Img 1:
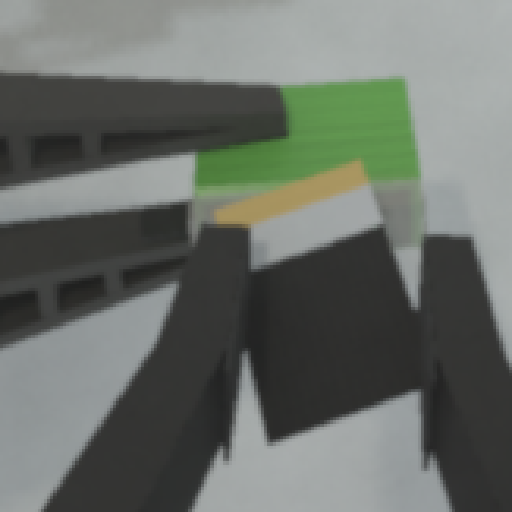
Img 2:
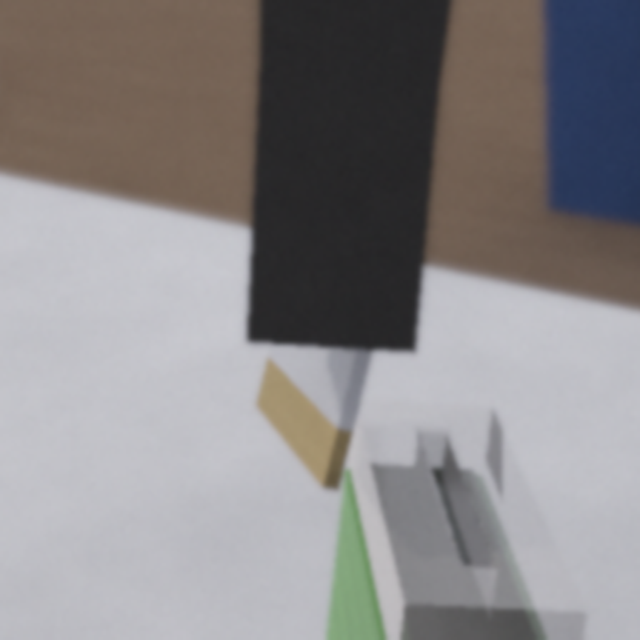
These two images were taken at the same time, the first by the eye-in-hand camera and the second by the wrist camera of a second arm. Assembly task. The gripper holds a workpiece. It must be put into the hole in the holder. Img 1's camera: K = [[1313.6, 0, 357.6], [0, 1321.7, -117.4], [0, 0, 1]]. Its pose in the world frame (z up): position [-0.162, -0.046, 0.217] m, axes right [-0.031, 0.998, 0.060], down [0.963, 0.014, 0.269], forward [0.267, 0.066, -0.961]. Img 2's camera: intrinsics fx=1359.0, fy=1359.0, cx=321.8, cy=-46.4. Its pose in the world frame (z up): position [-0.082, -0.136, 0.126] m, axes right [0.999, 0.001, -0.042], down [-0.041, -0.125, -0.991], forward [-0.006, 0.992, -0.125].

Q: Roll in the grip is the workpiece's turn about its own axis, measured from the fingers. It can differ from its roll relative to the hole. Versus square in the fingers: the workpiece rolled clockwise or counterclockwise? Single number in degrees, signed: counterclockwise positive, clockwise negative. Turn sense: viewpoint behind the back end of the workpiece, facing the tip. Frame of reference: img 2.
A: 14.2
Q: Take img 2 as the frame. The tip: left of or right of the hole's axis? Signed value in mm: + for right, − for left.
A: -12.2
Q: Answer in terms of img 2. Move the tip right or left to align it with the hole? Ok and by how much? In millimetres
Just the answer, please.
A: Right, 12.2 mm
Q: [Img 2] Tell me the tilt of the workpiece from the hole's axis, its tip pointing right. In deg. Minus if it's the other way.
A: -7.1
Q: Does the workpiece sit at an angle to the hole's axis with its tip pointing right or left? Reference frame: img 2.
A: Left
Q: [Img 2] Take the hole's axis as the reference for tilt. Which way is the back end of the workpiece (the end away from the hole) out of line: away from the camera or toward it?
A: Away from the camera
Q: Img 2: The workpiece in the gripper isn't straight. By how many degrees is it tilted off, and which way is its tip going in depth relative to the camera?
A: 13.0°, tip toward the camera
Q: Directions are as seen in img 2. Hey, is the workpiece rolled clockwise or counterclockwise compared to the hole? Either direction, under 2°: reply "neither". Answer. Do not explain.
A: Counterclockwise
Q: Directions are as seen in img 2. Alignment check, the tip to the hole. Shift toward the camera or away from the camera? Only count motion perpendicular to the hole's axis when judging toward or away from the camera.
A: Away
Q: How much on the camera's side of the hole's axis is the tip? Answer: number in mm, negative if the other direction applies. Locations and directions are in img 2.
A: 4.2
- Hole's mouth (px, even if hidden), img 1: (311, 252)
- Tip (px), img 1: (288, 188)
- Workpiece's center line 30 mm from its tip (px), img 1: (353, 407)
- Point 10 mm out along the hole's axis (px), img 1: (312, 309)
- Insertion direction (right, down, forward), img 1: [-0.05, -0.41, 0.91]
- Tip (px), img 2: (293, 444)
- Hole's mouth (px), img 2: (454, 490)
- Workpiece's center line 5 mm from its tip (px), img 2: (310, 376)
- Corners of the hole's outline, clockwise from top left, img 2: (418, 428), (447, 429), (497, 565), (463, 563)
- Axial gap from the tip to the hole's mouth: 3.8 mm
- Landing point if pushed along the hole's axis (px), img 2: (287, 494)
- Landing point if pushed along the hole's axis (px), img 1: (288, 168)
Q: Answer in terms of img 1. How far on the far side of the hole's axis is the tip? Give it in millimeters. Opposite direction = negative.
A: -12.6
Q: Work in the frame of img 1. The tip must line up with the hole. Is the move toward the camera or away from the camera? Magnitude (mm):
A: Away, 12.6 mm
